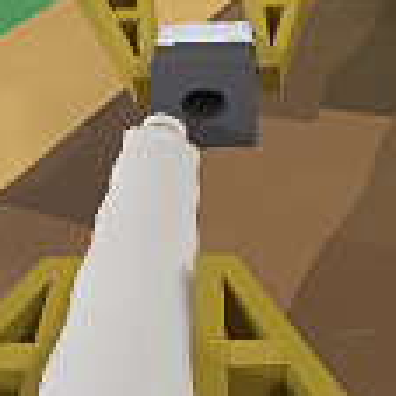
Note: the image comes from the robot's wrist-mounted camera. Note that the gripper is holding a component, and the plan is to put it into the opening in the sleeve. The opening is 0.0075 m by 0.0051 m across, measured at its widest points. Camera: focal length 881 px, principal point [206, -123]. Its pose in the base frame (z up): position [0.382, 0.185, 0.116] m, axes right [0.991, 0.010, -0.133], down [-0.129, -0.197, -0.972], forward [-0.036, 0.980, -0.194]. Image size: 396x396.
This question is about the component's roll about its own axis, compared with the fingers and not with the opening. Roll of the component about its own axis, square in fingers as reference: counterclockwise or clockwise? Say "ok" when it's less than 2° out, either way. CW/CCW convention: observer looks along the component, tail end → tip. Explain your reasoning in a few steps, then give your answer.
Across its tip, its midline runs from [143, 122] to [186, 136]
Square in the fingers, that would run from [142, 129] to [187, 129]
So it's rolled about 18° clockwise
Answer: Clockwise
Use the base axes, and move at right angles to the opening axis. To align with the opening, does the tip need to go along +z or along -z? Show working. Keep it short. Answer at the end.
Move right ≈ 5.6 mm, along [0.97, -0.03, -0.25]
Move farther from the camera ≈ -3.4 mm, along [-0.26, -0.09, -0.96]
z: 5.6 × -0.25 + -3.4 × -0.96 = 1.9 mm
Answer: +z
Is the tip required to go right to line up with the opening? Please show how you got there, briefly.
Tip at [164, 129], opening at [203, 104]
Gap along the axis ≈ 4.1 mm
Pushed straight in, it lands at [166, 119]
Its miss has a component of 35.0 px left
Scale that way ≈ 6.2 px/mm
Offset = 35.0 / 6.2 = 5.6 mm
Answer: Yes
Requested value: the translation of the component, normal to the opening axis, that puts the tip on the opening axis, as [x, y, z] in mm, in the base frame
[6.3, 0.2, 1.8]
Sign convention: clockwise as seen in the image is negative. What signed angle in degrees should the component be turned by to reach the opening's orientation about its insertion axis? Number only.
20
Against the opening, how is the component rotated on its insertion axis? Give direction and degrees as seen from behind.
Clockwise 20°
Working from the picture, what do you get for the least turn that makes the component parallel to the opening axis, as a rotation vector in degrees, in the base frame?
[7, 0, -2]
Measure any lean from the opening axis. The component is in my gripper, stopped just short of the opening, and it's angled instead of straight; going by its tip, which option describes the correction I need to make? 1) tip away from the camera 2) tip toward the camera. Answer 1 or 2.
2
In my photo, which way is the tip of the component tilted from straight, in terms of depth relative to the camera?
Away from the camera
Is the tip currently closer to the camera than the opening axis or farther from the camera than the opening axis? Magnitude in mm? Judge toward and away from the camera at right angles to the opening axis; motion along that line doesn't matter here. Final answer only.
Farther, 3.4 mm
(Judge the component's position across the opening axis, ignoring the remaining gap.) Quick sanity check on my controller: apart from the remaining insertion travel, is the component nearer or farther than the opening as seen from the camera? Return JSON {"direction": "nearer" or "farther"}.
{"direction": "farther"}
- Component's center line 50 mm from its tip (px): [141, 263]
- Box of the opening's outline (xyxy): [181, 88, 226, 119]
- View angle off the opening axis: 20°
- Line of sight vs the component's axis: 15°
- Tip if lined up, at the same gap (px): [203, 113]
